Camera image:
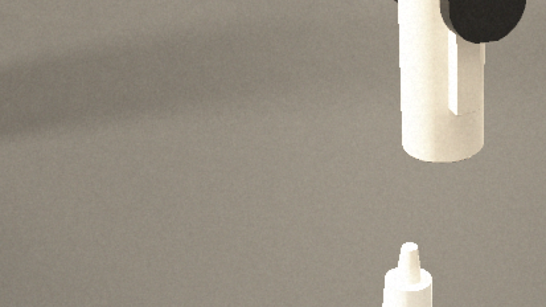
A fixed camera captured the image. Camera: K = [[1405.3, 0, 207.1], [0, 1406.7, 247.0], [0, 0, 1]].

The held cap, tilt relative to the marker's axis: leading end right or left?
right

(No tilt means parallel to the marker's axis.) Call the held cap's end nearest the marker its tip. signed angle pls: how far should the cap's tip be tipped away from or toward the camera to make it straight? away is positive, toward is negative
-2°

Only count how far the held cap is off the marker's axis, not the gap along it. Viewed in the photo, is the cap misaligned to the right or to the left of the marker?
Right

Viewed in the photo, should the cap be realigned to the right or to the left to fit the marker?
Left

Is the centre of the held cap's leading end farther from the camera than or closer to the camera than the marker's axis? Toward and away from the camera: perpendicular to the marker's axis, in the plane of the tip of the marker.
closer

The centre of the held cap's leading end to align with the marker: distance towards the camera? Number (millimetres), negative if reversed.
-6
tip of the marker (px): (409, 246)
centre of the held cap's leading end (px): (443, 144)
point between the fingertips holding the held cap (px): (451, 23)
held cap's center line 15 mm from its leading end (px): (441, 52)
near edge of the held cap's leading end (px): (442, 164)
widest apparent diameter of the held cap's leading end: 81 px
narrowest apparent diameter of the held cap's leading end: 39 px
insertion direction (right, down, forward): [0.04, 0.86, 0.51]
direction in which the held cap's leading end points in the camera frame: [0.10, 0.84, 0.54]
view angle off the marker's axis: 59 degrees
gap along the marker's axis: 21 mm
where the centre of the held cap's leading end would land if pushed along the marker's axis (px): (436, 265)
